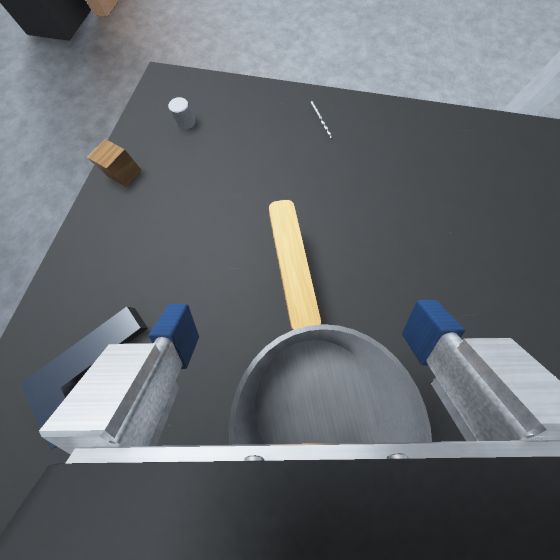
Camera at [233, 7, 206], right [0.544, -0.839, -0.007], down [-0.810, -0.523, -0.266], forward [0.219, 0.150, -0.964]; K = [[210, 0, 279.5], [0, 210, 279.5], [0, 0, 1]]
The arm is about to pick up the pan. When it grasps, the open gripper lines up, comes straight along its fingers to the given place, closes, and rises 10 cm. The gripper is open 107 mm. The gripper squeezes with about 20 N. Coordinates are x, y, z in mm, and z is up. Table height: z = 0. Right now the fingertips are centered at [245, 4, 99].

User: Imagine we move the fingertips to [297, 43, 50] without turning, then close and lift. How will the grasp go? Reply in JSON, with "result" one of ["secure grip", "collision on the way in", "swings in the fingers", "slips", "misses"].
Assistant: {"result": "swings in the fingers"}
